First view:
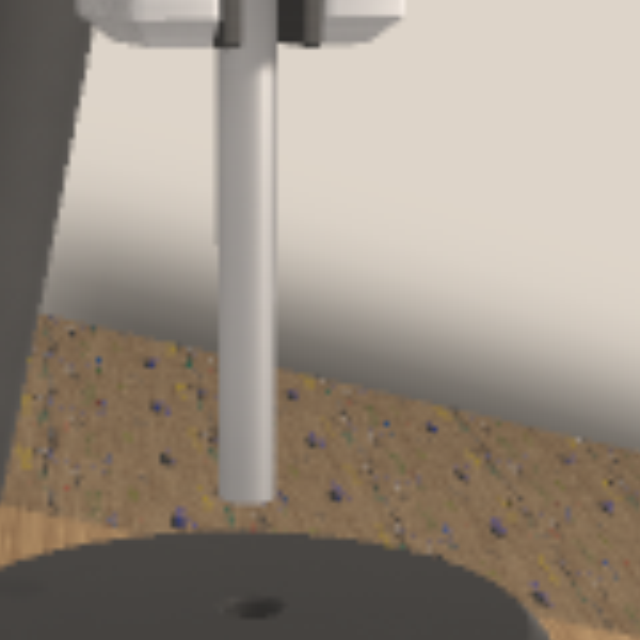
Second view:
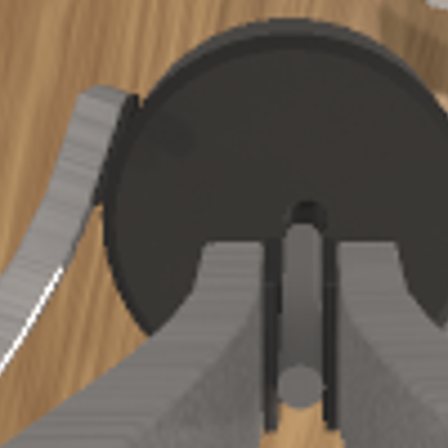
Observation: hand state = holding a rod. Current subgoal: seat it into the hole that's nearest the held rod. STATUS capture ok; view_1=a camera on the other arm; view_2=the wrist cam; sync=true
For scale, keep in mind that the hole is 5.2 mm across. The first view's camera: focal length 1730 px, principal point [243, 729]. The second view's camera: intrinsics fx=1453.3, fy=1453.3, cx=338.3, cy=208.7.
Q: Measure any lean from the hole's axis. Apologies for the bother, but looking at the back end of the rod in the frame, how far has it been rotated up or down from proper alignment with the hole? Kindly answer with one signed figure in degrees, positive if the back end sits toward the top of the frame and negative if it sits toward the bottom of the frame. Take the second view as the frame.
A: -2°
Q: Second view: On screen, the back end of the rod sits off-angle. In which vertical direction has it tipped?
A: Down
